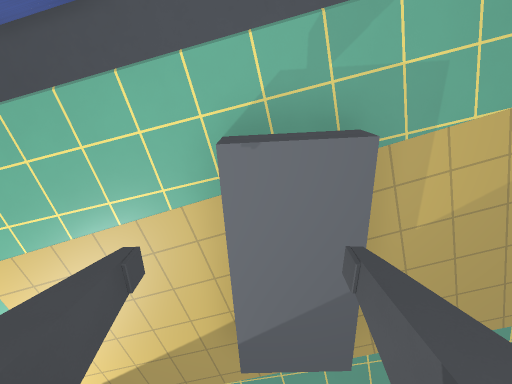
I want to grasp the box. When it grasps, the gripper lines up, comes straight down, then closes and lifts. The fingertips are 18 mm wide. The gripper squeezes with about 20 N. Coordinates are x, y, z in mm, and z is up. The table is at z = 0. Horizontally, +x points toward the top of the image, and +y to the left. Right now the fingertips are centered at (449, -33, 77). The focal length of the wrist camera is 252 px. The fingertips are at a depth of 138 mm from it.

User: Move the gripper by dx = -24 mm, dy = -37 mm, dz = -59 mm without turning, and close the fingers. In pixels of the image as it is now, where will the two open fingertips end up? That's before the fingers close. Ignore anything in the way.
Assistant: (224, 239) and (362, 239)

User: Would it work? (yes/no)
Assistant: yes

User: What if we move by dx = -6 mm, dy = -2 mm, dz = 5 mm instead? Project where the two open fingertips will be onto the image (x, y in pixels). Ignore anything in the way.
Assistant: (144, 274) and (348, 274)

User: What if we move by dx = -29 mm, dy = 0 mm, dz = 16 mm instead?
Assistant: (138, 323) and (346, 324)

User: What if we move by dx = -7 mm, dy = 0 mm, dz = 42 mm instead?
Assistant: (101, 338) and (373, 339)

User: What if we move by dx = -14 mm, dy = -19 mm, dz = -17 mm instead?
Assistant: (187, 262) and (362, 262)

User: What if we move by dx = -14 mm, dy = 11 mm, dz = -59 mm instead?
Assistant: (164, 228) and (304, 228)

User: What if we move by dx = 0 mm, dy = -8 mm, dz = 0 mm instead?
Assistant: (157, 259) and (358, 259)

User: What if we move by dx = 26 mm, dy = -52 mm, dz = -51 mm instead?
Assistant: (242, 184) and (401, 183)

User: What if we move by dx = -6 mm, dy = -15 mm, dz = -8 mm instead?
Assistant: (175, 260) and (362, 259)
